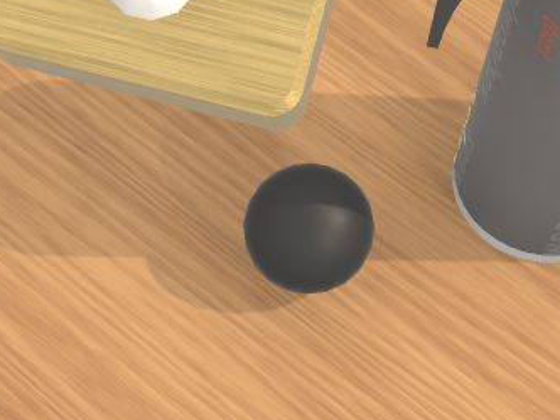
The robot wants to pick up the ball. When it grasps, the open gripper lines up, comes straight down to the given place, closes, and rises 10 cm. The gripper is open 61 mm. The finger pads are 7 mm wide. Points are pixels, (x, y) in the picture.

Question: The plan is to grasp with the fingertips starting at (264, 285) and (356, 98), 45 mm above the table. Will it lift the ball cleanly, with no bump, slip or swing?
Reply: No.
